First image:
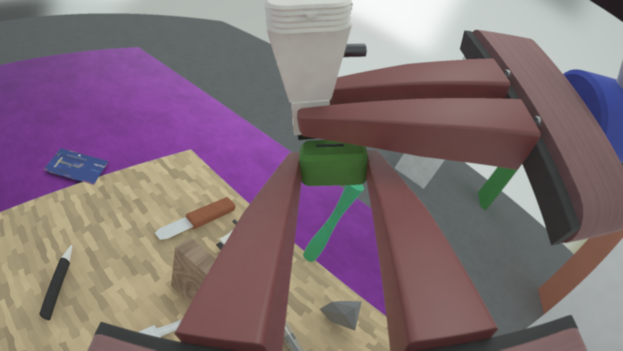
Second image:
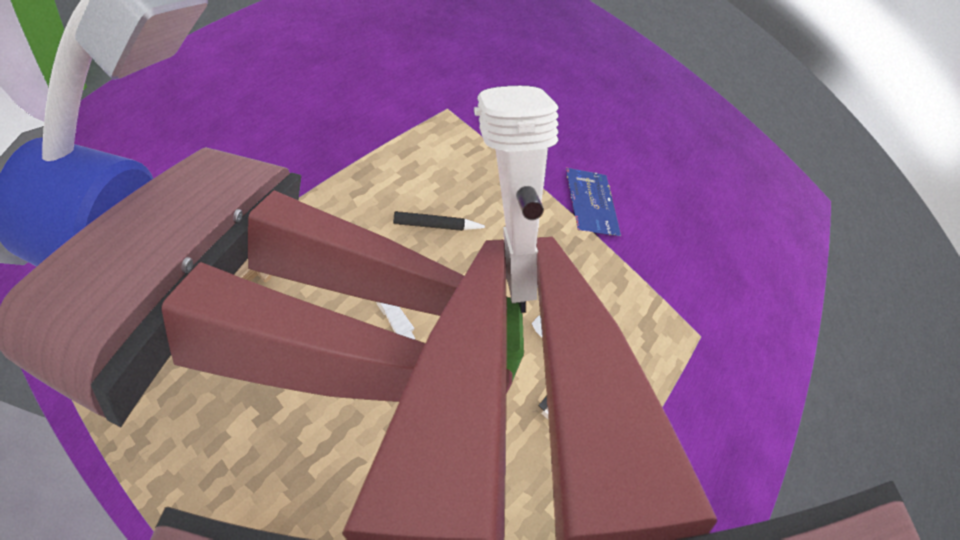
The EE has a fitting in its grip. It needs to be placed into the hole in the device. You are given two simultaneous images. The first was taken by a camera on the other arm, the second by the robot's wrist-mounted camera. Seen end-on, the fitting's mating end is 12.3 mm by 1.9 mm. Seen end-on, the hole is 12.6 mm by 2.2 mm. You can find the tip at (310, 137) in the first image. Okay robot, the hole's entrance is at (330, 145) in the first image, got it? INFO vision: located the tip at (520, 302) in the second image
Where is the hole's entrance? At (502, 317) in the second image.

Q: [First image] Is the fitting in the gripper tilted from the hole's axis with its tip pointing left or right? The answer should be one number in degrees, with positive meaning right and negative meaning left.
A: -3
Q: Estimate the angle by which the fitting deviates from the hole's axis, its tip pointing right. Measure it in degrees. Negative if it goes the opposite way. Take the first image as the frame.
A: -3
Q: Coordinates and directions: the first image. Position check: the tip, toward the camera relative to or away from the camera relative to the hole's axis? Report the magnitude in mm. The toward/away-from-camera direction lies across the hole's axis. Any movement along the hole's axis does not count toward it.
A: away, 6 mm
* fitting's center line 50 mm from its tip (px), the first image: (308, 45)
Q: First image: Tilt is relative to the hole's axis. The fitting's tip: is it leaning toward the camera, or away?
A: away
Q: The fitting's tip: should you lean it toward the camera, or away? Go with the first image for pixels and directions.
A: toward
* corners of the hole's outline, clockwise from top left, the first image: (316, 144), (343, 143), (343, 146), (316, 147)
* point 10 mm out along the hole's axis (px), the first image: (329, 126)
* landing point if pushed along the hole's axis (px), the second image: (519, 304)
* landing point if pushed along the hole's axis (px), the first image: (310, 139)
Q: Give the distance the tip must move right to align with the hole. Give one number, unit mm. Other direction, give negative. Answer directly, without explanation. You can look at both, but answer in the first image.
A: 9
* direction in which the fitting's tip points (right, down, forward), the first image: [0.01, 0.58, 0.81]
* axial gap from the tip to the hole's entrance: 1 mm
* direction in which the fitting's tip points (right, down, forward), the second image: [0.06, 0.80, 0.60]
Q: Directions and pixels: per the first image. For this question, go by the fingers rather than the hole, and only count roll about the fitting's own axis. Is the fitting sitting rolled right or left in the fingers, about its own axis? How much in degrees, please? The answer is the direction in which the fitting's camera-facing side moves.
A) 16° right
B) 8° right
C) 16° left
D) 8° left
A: B
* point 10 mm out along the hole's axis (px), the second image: (511, 293)
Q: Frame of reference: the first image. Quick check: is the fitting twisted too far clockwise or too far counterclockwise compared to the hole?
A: counterclockwise
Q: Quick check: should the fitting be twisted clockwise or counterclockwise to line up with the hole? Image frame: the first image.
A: clockwise
